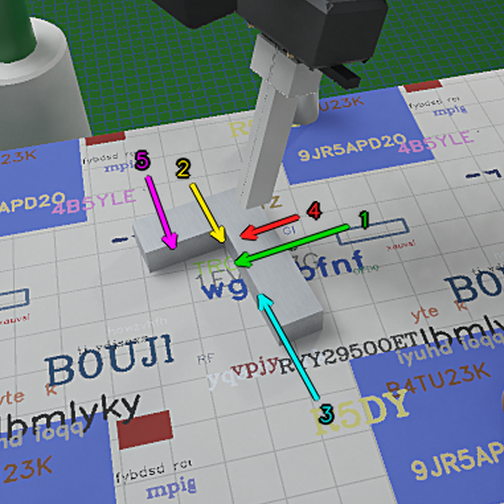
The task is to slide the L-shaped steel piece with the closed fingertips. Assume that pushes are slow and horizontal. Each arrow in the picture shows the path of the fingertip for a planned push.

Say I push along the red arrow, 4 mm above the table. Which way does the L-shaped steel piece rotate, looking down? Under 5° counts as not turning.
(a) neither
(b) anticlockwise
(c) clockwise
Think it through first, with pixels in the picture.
The push goes from (296, 217) to (243, 235).
In the picture, it goes mostly left.
The center of mass is at (235, 251). Projected to the push's height, it's at (236, 257).
The push's line passes above the center of mass.
Pushing left, above the center of mass, turns it counterclockwise.
Answer: b
